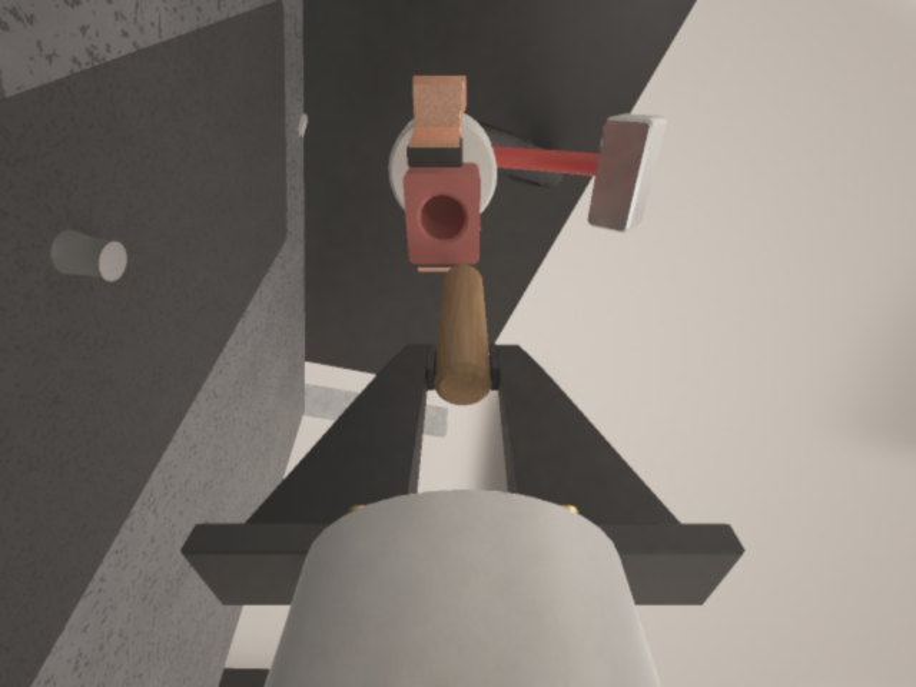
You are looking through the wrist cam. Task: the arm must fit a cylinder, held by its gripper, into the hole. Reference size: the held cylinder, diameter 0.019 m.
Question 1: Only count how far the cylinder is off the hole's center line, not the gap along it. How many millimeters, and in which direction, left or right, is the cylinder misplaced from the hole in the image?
11.2 mm, right
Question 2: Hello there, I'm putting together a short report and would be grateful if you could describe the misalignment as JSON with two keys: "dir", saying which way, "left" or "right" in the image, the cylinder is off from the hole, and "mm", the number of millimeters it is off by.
{"dir": "right", "mm": 11.2}
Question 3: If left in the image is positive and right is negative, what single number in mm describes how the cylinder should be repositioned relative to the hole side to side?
+11.2 mm
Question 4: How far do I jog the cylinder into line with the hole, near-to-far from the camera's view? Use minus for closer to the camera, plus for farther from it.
-27.2 mm
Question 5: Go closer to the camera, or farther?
Closer.
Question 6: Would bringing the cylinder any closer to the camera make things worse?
No
